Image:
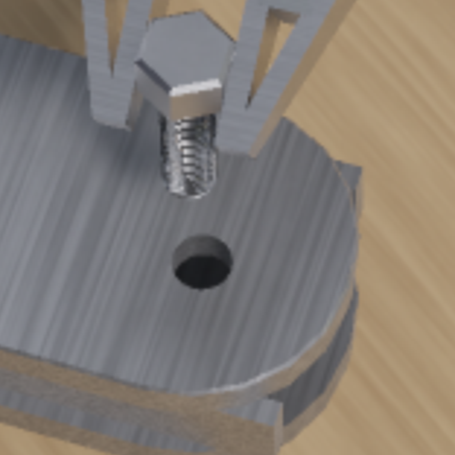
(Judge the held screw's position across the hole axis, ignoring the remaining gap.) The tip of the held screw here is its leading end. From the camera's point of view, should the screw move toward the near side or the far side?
Toward the near side.

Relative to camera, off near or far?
Far

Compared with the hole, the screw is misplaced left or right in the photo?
Left

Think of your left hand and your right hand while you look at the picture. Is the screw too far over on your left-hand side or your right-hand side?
It's too far over on the left-hand side.

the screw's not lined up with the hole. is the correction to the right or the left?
to the right
